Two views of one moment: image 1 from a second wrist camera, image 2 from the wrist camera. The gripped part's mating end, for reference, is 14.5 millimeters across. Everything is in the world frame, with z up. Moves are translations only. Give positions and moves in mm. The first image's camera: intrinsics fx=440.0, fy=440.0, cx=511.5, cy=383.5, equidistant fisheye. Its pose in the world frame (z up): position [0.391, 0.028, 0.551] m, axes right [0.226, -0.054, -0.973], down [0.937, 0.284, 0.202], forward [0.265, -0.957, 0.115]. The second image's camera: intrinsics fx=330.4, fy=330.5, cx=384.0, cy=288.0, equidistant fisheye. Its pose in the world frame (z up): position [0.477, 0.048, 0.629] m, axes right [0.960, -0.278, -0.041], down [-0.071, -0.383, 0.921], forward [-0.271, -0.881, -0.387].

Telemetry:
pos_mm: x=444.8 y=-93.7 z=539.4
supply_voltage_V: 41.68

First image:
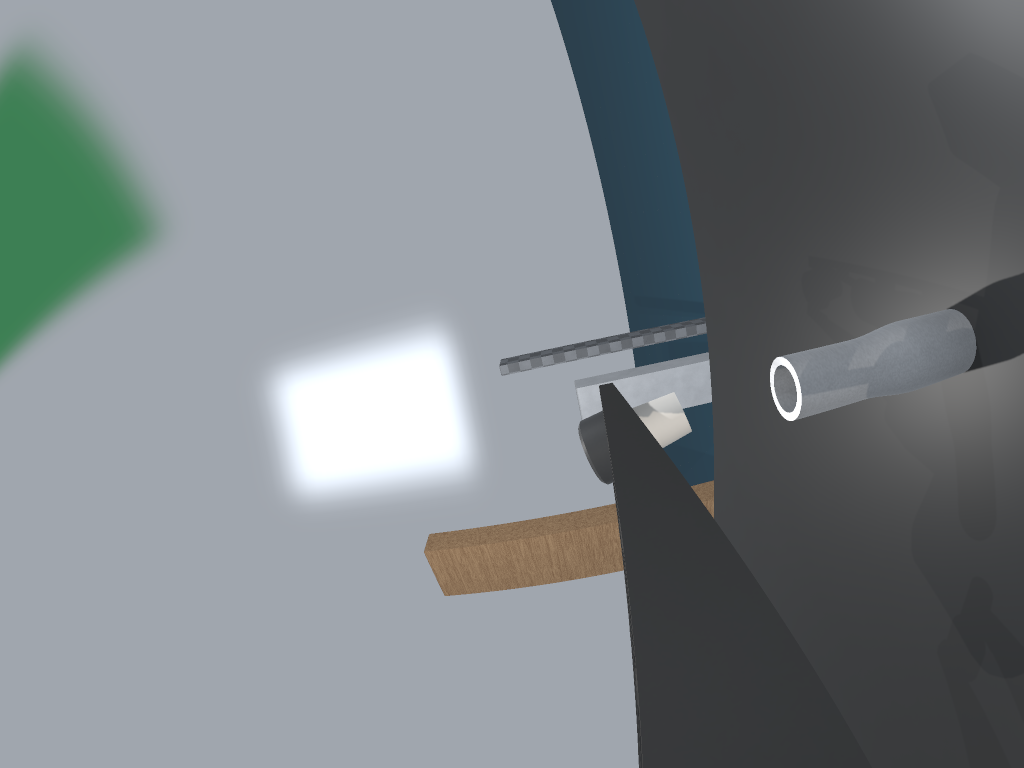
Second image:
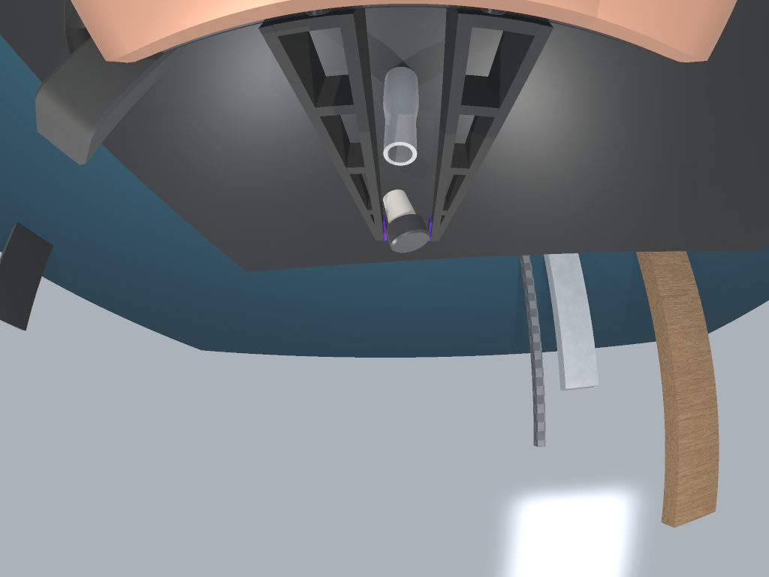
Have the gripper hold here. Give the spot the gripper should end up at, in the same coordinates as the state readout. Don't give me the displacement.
x=444.8 y=-93.7 z=539.4
